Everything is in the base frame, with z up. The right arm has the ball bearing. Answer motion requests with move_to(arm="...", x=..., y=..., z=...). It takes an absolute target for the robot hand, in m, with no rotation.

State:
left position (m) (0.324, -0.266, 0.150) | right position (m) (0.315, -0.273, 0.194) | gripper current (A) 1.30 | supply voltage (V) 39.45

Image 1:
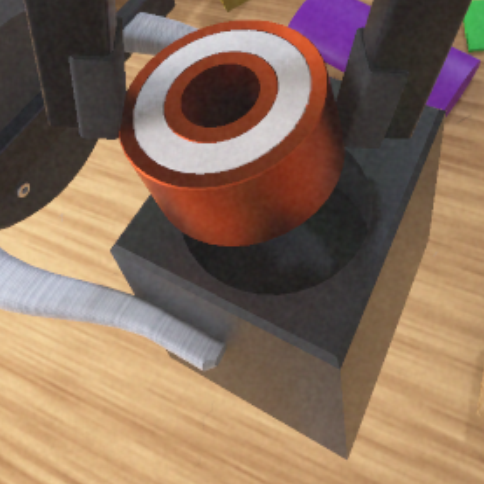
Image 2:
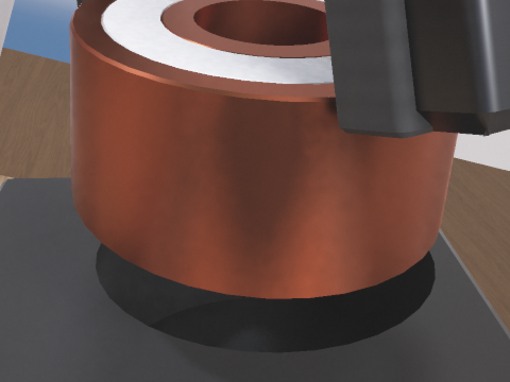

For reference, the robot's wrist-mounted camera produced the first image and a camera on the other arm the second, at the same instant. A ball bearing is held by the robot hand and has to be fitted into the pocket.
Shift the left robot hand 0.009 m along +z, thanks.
move_to(arm="left", x=0.324, y=-0.266, z=0.159)
